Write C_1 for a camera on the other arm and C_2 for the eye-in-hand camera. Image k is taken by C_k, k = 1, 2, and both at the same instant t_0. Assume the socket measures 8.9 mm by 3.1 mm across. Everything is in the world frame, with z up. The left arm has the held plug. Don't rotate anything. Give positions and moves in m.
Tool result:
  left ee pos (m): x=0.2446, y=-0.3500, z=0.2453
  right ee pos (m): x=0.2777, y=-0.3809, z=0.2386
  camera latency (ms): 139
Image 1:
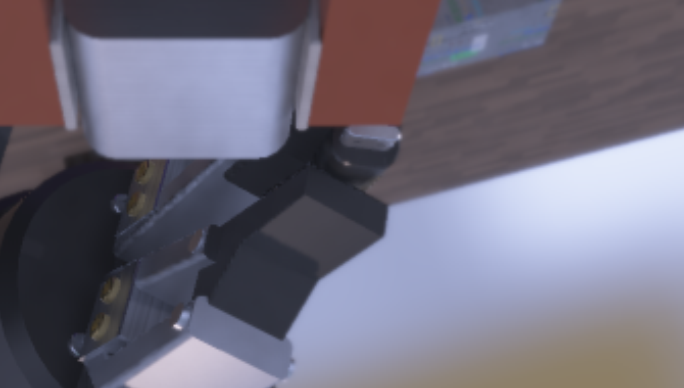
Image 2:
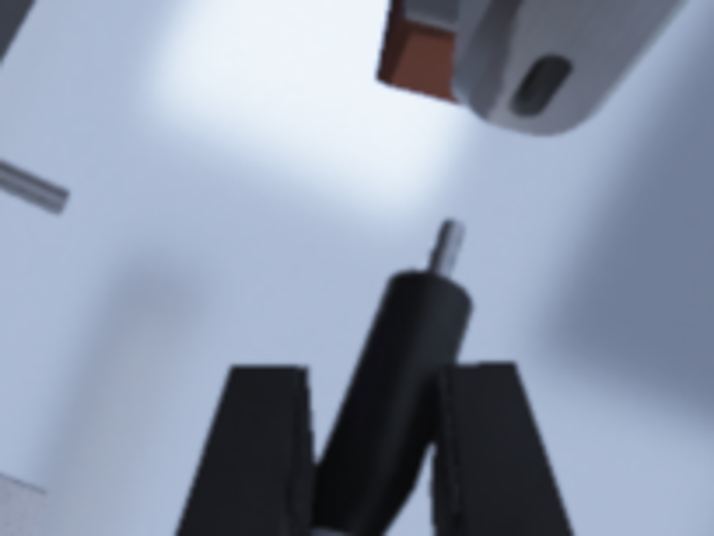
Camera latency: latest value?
139 ms
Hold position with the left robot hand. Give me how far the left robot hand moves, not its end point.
x=0.0000, y=0.0000, z=0.0000
